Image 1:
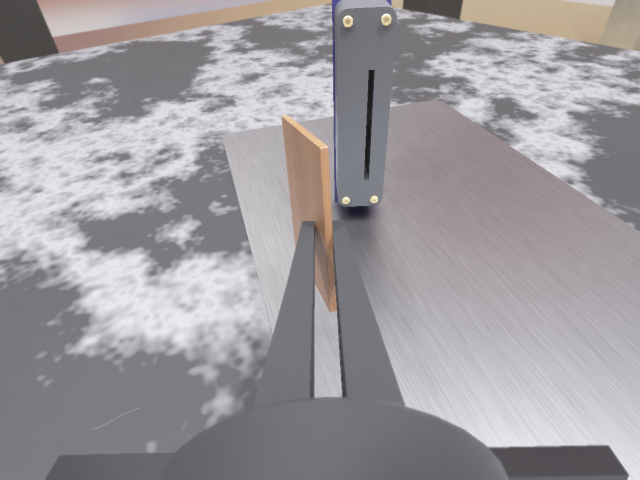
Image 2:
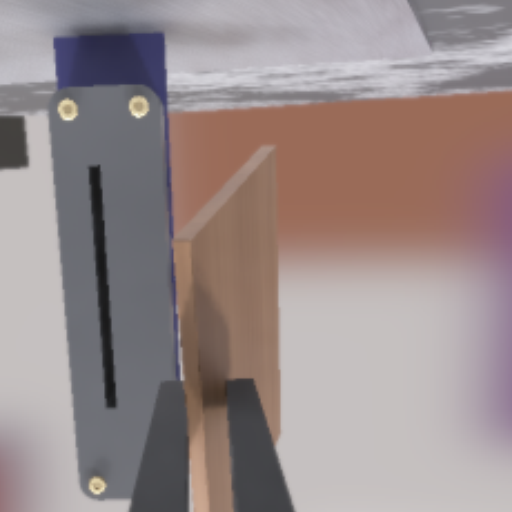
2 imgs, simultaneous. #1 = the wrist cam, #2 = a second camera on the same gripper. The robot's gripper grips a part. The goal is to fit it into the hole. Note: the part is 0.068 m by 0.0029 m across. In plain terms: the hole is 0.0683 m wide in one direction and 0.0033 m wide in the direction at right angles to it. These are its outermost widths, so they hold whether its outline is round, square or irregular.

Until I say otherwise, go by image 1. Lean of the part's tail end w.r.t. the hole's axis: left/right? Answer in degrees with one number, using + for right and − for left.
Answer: 17
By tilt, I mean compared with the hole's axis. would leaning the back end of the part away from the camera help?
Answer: yes
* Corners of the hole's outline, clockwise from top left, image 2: (88, 165), (100, 165), (117, 407), (105, 408)
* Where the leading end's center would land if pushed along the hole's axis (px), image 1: (295, 140)
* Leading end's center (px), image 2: (272, 300)
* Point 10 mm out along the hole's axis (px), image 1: (370, 138)
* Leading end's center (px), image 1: (291, 185)
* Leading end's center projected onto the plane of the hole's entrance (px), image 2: (258, 269)
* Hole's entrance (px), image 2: (103, 291)
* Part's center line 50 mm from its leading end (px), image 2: (212, 407)
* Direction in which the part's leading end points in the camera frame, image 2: [0.29, -0.48, 0.83]
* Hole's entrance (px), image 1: (368, 130)
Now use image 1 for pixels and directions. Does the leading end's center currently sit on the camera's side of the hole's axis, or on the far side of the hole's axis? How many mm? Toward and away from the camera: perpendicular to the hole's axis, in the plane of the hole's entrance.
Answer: Far side, 2.0 mm
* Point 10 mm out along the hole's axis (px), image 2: (99, 298)
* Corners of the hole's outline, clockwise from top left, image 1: (368, 70), (374, 69), (368, 180), (363, 180)
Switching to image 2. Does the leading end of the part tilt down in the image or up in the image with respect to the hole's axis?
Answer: Up
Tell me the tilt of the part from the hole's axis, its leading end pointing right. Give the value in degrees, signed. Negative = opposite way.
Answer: 16
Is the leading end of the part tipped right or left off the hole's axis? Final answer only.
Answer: Right
